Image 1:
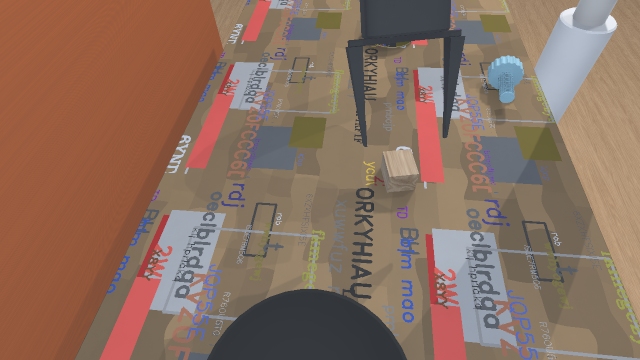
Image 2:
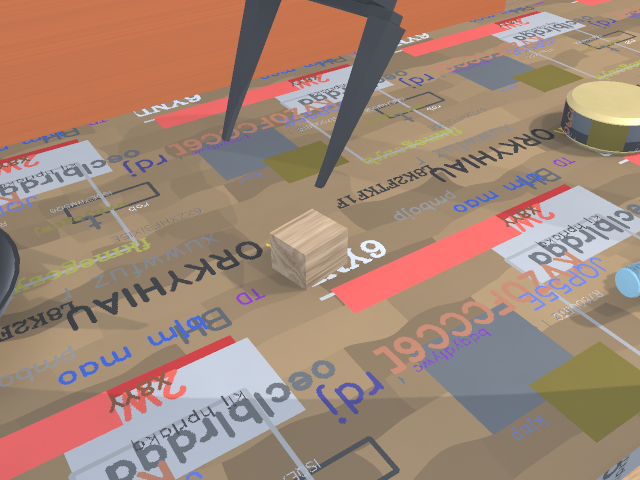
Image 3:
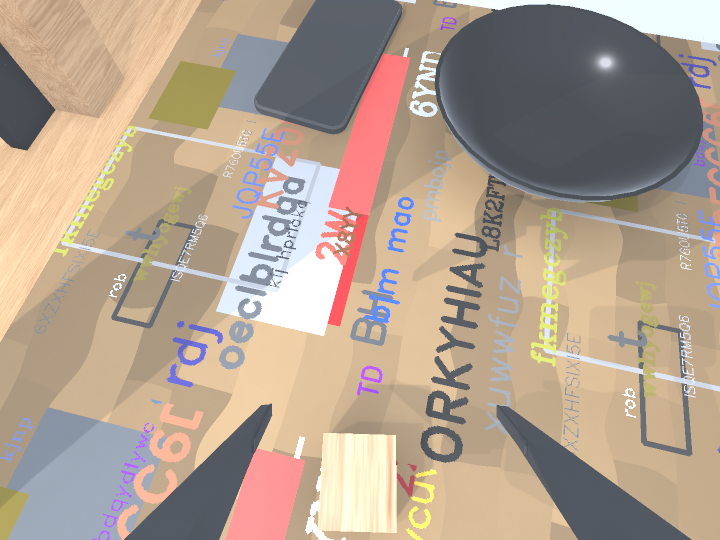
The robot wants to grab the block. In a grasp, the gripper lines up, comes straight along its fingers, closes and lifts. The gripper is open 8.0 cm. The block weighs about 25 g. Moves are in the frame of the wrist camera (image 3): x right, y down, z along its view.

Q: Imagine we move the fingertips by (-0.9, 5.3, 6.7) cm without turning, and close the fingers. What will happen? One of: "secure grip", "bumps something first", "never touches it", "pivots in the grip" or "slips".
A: secure grip

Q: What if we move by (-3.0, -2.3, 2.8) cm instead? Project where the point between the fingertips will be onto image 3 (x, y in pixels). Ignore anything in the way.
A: (310, 333)

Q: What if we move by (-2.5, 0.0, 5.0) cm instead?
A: (325, 376)
